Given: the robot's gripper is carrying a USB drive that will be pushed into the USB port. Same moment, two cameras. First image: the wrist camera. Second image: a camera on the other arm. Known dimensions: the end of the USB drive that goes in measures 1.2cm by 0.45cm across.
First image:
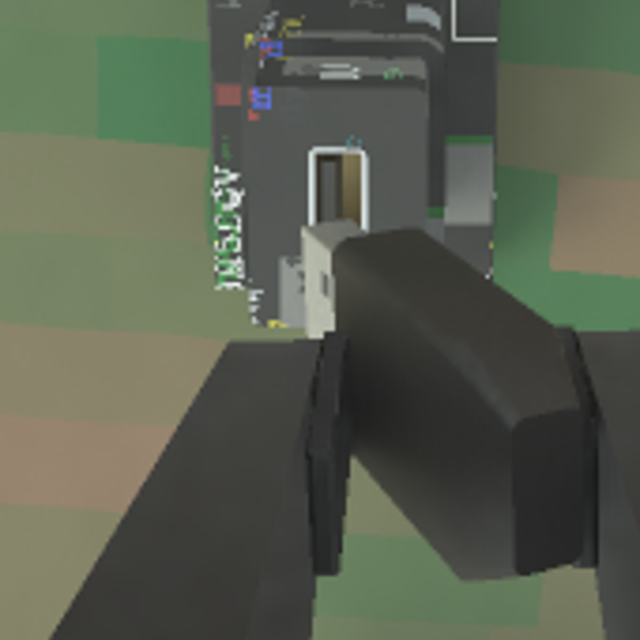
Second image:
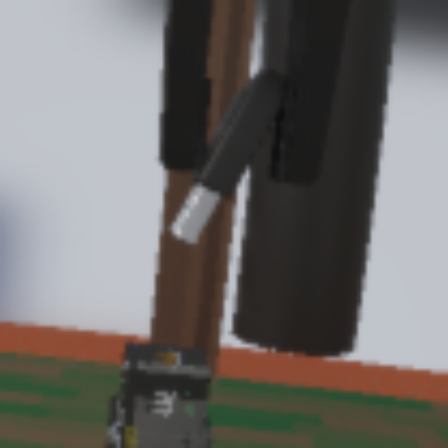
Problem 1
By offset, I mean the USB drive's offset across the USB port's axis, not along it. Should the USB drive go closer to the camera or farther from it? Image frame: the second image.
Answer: Closer

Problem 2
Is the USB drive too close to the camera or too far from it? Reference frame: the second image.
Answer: Too far

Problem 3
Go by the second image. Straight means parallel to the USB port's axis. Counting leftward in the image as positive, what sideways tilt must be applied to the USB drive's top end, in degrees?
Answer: 23°

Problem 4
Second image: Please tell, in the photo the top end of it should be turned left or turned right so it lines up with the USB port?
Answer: left

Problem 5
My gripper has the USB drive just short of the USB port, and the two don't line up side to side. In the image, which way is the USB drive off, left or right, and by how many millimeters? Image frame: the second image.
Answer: Right, 0.7 mm

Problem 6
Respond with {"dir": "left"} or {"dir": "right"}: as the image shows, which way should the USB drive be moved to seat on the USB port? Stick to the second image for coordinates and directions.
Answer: {"dir": "left"}
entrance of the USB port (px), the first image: (337, 210)
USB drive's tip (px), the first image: (329, 288)
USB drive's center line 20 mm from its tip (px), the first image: (421, 374)
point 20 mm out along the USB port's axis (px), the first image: (324, 284)
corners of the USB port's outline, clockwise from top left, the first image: (313, 152), (361, 152), (361, 267), (314, 267)
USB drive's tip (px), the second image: (181, 238)
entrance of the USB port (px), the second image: (165, 358)
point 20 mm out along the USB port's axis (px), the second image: (175, 266)
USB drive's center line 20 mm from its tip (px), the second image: (227, 156)
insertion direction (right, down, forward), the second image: [-0.09, 0.96, 0.28]
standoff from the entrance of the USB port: 25.9 mm
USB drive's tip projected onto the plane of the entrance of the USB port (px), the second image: (168, 356)
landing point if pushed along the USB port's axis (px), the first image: (345, 192)

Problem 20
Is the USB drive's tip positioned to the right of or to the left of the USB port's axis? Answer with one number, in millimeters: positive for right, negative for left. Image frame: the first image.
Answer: +0.5

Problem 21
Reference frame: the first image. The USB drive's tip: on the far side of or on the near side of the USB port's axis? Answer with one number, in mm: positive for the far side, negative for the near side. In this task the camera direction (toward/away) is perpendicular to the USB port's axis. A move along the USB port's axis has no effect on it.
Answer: -2.1

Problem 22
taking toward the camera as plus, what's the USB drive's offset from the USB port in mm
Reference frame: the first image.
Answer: +2.1 mm

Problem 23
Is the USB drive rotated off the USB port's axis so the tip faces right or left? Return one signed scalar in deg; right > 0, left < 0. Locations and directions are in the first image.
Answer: -23

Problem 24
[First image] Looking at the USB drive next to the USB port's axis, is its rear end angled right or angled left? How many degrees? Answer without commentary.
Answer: 23° right
